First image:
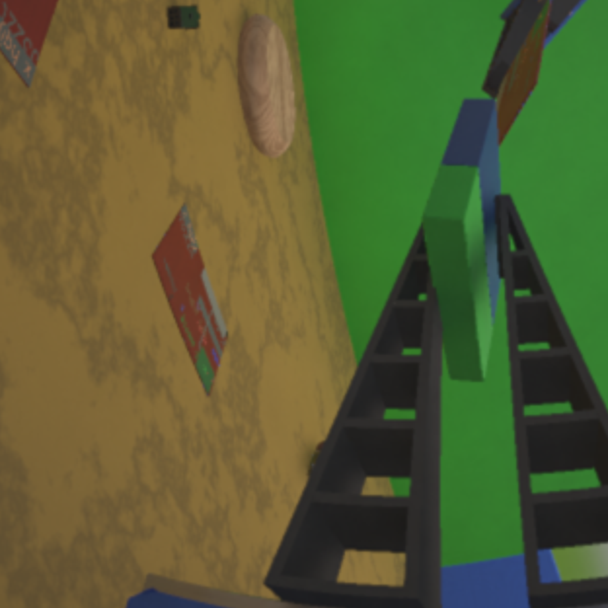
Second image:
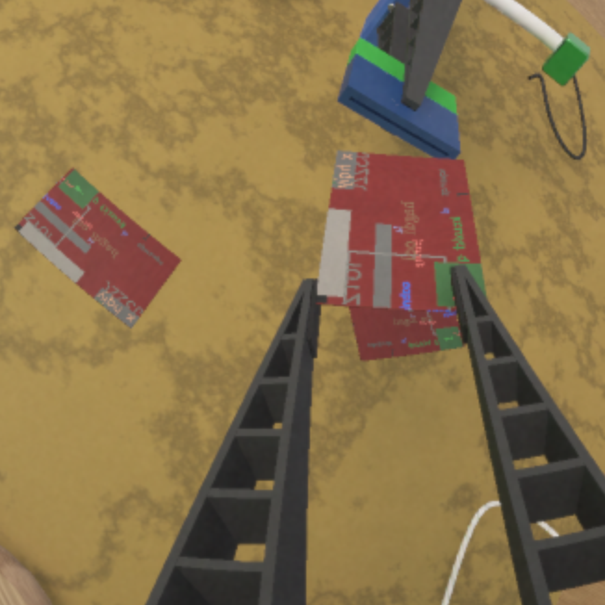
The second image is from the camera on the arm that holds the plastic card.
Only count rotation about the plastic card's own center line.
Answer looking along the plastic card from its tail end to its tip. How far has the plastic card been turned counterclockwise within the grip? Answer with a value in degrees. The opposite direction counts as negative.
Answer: -10
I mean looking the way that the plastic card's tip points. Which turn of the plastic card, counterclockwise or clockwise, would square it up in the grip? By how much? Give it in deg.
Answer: counterclockwise, 10°
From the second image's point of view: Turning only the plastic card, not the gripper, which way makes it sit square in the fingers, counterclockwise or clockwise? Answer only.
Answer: counterclockwise
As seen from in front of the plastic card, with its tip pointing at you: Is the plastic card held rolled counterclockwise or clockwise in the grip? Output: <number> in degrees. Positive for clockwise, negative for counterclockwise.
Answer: -10
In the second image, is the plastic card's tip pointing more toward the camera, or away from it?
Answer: away
